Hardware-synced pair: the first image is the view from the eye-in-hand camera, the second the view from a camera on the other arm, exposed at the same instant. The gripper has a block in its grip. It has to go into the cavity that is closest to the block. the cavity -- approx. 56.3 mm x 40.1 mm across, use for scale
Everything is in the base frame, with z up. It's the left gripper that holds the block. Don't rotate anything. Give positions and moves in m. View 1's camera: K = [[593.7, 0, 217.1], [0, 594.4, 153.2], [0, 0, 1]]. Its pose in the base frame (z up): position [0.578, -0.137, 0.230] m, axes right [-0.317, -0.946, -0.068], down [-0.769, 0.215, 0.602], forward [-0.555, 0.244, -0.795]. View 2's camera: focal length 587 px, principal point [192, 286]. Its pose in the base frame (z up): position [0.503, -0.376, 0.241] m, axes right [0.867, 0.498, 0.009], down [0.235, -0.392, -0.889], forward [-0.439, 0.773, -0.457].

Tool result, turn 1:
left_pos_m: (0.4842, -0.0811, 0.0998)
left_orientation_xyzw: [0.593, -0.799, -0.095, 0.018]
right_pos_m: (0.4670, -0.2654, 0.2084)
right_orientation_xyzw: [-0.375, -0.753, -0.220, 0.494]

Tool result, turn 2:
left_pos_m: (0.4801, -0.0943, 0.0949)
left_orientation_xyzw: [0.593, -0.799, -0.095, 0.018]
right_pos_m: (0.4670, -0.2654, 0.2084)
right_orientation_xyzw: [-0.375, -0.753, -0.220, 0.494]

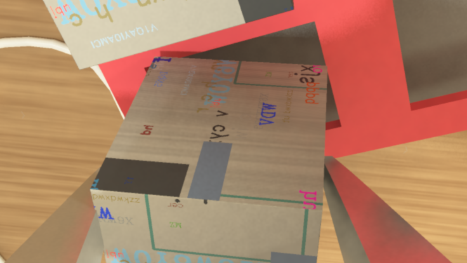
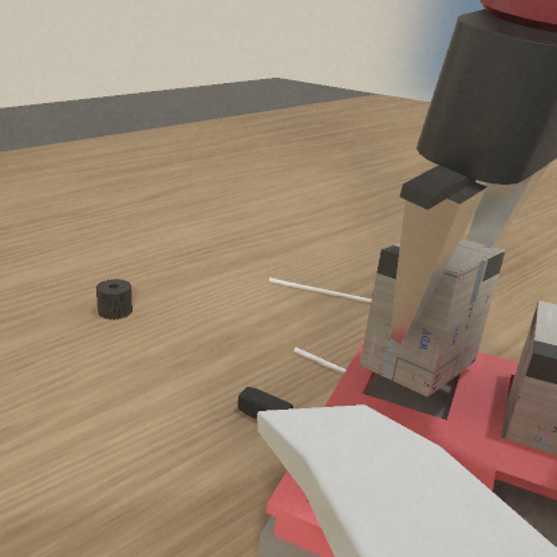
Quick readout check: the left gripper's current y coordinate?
-0.0943 m
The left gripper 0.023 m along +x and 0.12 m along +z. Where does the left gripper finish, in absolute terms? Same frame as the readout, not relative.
(0.5031, -0.0943, 0.2149)
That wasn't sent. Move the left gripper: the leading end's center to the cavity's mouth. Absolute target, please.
(0.4802, -0.0958, 0.0879)
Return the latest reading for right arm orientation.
[-0.375, -0.753, -0.220, 0.494]
